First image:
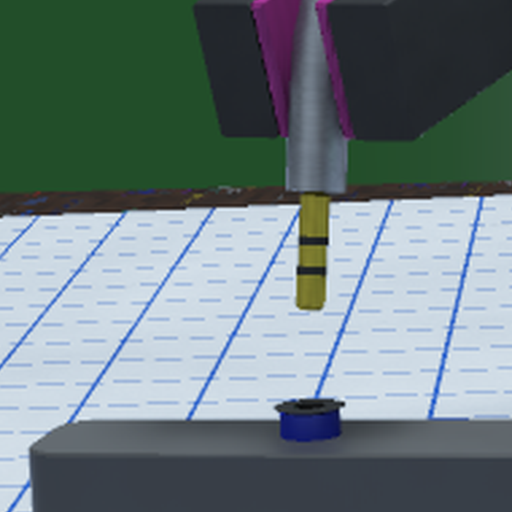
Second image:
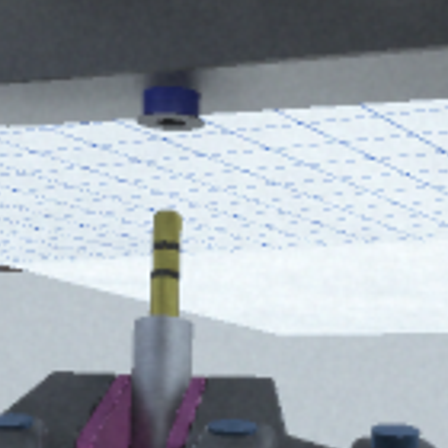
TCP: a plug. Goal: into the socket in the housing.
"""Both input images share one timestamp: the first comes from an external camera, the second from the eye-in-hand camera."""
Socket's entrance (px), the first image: x=309, y=406
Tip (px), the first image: x=310, y=310
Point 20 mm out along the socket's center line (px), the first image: x=299, y=238
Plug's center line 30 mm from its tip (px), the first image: x=321, y=55
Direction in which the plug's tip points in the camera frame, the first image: [-0.05, 1.00, 0.00]
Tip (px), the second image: x=167, y=212
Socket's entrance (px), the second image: x=171, y=122
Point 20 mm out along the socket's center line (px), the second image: x=167, y=285
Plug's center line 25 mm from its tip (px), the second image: x=160, y=413
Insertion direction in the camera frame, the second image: [0.03, -1.00, -0.02]
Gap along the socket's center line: 11.2 mm
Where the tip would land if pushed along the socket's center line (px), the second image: x=170, y=119
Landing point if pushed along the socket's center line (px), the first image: x=315, y=404
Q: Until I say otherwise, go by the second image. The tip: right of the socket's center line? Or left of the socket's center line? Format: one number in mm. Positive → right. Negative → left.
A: -0.1
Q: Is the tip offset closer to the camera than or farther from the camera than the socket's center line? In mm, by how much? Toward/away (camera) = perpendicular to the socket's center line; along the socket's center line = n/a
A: Closer, 1.3 mm
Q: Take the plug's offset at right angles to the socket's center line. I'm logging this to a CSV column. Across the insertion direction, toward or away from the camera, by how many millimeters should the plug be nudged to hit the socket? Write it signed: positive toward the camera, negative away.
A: -1.3
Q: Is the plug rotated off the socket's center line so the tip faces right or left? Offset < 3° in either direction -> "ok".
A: ok
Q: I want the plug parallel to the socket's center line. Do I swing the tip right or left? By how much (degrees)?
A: Left, 1°
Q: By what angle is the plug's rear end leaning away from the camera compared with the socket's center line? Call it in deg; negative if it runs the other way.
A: -10
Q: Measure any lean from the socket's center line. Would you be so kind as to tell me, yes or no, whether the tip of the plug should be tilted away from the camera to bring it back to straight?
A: No
